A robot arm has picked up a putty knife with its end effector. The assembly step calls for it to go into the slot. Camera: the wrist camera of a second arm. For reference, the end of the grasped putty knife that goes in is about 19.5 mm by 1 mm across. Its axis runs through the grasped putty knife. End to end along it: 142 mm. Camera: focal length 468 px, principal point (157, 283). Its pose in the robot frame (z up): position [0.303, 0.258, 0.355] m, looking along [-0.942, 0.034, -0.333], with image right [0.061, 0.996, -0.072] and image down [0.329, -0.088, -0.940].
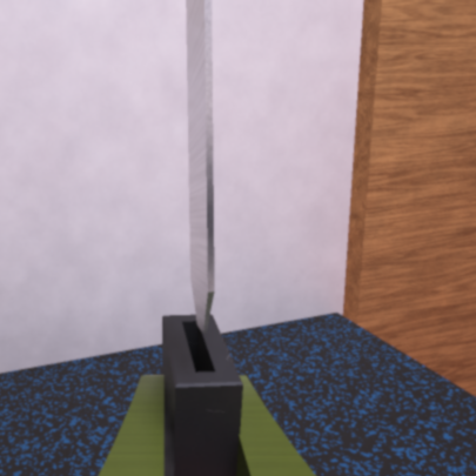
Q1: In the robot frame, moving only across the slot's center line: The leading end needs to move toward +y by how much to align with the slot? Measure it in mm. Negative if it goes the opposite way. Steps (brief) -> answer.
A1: Move to the right ≈ -0.8 mm, along [0.16, 0.99, -0.07]
Move further from the camera ≈ 10.4 mm, along [-0.99, 0.16, -0.01]
y: -0.8 × 0.99 + 10.4 × 0.16 = 0.9 mm
So: 0.9
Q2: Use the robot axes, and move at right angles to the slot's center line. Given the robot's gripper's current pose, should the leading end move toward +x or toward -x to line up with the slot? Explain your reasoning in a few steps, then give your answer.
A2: Move to the right ≈ -0.8 mm, along [0.16, 0.99, -0.07]
Move further from the camera ≈ 10.4 mm, along [-0.99, 0.16, -0.01]
x: -0.8 × 0.16 + 10.4 × -0.99 = -10.4 mm
So: -x
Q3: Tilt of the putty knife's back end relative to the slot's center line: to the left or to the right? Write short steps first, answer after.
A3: Leading end at (201, 329)
30 mm back along its center line: (199, 151)
If it were straight, that would be at (207, 149)
The difference has a component of 7.9 px to the left
At about 6.34 px/mm, that's 7.9 / 6.34 = 1.2 mm
Its back end leans asin(1.2 / 30) = 2° that way, so its leading end points to the right
So: left
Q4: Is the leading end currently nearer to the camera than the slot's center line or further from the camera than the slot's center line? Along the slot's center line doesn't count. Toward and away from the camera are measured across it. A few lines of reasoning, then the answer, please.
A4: Leading end at (201, 329), slot at (196, 343)
Gap along the axis ≈ 8.1 mm
Pushed straight in, it lands at (200, 370)
Its miss has a component of 26.2 px nearer to the camera
Scale that way ≈ 2.52 px/mm
Offset = 26.2 / 2.52 = 10.4 mm
So: nearer
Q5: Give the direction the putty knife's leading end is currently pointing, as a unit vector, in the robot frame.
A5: [0.20, -0.06, -0.98]
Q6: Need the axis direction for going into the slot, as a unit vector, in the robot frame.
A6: [0.00, -0.07, -1.00]
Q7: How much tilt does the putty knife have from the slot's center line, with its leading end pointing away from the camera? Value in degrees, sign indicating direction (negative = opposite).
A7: -12
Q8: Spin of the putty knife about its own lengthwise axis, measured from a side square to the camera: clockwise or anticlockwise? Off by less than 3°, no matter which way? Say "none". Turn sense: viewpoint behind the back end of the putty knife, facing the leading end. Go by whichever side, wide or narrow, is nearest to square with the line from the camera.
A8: anticlockwise
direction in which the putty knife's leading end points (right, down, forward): [0.03, 0.99, 0.13]
